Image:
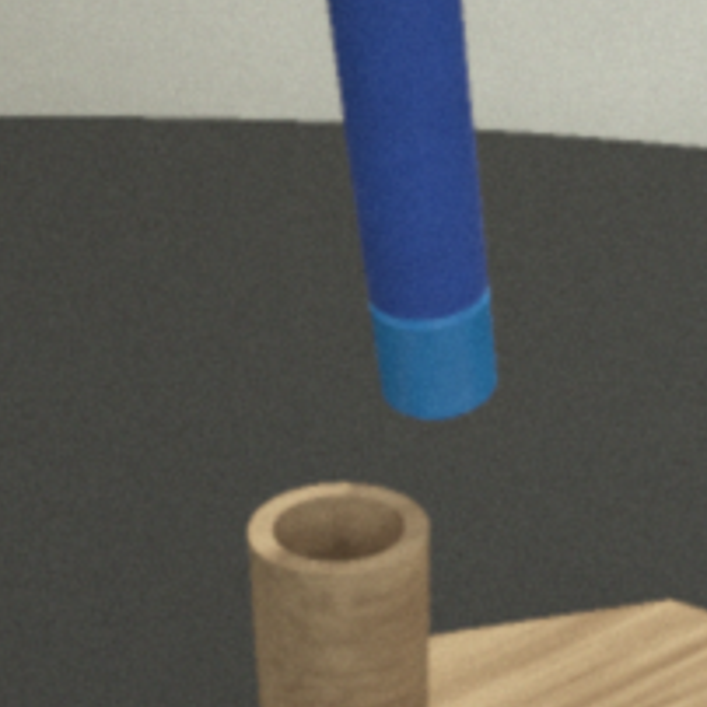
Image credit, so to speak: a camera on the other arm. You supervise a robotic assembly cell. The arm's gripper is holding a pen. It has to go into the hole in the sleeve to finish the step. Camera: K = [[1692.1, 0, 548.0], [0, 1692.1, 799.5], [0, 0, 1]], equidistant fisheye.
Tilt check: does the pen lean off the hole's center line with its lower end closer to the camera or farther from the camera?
farther
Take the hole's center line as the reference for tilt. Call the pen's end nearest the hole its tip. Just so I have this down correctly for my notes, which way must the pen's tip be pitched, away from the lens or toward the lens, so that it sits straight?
Toward
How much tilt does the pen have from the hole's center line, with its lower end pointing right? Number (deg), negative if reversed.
6
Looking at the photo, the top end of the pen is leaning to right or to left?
left
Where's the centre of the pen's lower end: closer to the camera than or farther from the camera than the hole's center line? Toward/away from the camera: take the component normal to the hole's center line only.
farther
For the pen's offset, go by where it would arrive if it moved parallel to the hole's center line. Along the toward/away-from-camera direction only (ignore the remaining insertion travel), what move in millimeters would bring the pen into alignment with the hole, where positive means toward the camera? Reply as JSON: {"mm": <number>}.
{"mm": 11.8}
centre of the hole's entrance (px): [338, 527]
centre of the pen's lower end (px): [440, 391]
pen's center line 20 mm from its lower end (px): [418, 207]
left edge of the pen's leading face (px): [393, 395]
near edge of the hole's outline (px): [337, 561]
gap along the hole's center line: 0.0076 m
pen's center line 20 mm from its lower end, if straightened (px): [443, 187]
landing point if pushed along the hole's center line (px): [439, 463]
